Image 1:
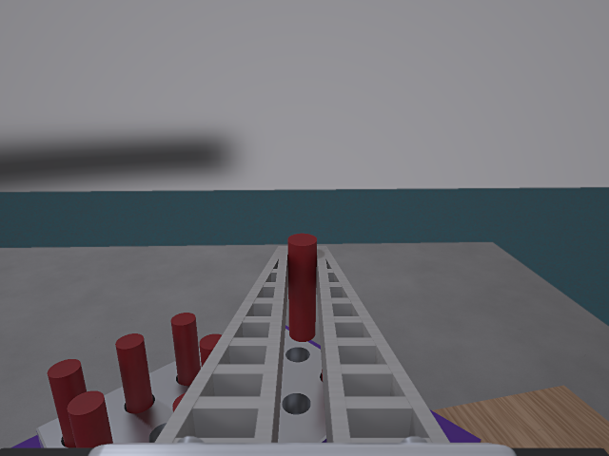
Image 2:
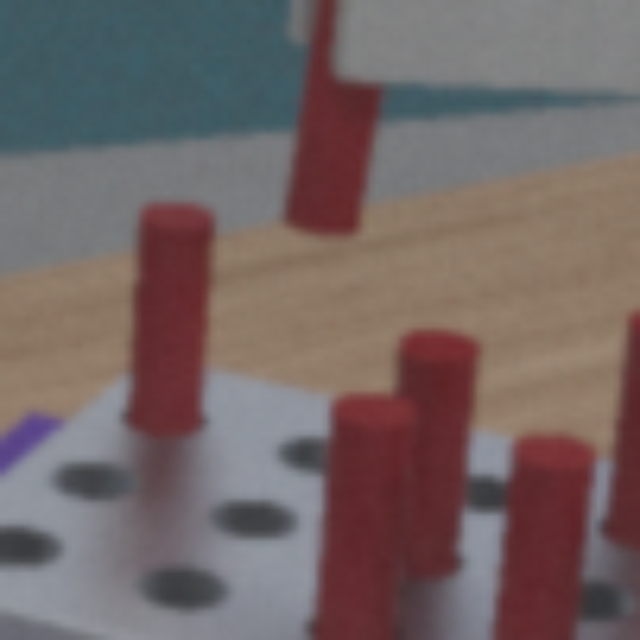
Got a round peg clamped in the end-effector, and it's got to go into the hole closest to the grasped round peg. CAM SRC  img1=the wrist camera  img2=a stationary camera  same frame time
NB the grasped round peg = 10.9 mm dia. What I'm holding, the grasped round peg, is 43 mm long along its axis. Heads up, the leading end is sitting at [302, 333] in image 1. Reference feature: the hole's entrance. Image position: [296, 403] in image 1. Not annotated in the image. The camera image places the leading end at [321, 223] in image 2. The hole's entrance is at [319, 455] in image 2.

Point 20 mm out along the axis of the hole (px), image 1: [296, 365]
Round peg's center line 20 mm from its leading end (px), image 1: [302, 292]
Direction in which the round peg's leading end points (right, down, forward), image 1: [0.00, 0.92, 0.40]
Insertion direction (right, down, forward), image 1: [0.00, 0.95, 0.32]
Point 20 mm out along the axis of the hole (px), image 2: [330, 327]
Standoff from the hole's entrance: 35 mm
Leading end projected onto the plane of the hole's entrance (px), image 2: [303, 449]
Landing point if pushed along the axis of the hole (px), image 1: [302, 401]

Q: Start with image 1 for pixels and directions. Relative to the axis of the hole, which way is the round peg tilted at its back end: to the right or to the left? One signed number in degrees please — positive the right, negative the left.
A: 0

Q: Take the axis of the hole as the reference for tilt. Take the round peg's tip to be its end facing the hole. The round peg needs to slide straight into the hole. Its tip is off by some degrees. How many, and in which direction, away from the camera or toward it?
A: 5 degrees, away from the camera.

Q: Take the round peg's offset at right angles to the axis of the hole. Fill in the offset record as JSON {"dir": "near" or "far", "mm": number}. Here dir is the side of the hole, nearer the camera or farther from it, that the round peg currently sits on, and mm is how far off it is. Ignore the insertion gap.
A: {"dir": "far", "mm": 1}

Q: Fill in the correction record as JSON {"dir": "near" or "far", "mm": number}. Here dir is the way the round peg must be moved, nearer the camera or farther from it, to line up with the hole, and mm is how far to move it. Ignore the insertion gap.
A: {"dir": "near", "mm": 1}

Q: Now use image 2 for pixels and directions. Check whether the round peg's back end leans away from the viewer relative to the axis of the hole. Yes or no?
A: Yes

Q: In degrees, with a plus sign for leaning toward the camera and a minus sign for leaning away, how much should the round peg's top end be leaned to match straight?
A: +2°
